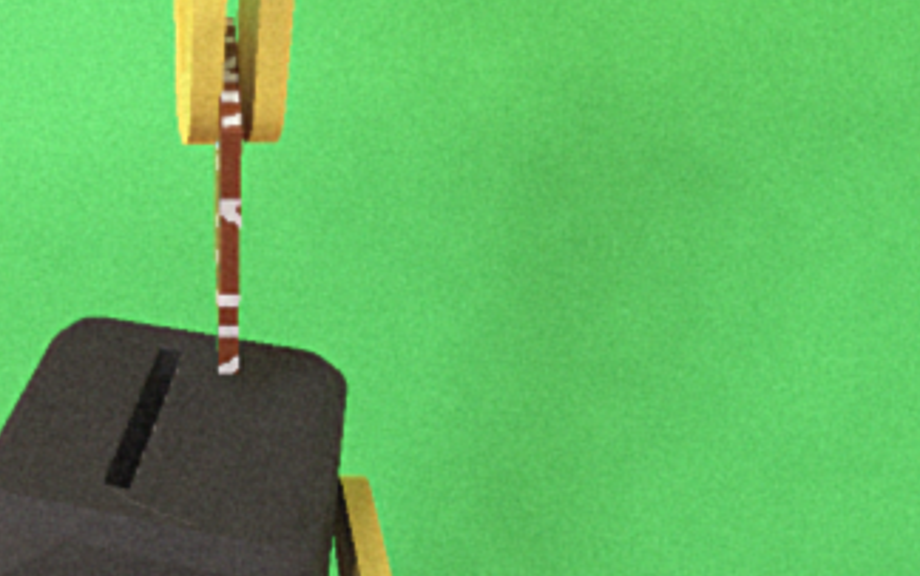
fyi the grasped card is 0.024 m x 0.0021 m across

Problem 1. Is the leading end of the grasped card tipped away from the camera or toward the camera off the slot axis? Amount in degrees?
Away, 7 degrees
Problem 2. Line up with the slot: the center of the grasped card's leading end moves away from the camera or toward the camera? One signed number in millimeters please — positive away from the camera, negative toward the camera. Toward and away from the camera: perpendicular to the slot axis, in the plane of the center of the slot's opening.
-13.7
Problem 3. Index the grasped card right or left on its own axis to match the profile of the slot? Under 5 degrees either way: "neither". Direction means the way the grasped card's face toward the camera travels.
Left
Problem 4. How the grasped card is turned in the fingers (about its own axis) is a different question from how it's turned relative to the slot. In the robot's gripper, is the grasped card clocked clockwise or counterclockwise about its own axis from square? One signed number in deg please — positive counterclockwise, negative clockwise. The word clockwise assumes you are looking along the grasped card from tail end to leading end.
-6
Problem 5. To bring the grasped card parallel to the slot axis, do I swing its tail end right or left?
Right
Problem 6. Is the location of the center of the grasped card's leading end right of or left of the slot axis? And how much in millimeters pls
Right, 8.6 mm
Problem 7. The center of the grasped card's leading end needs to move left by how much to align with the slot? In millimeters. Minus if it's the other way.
8.6
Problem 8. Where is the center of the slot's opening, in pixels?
[145, 411]
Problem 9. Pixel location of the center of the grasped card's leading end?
[225, 303]
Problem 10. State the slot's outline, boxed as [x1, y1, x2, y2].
[102, 346, 183, 487]
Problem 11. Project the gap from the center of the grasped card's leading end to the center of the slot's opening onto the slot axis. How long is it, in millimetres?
5.6 mm
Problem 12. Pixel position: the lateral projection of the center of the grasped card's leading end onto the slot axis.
[146, 369]
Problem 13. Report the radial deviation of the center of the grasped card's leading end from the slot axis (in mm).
16.2 mm
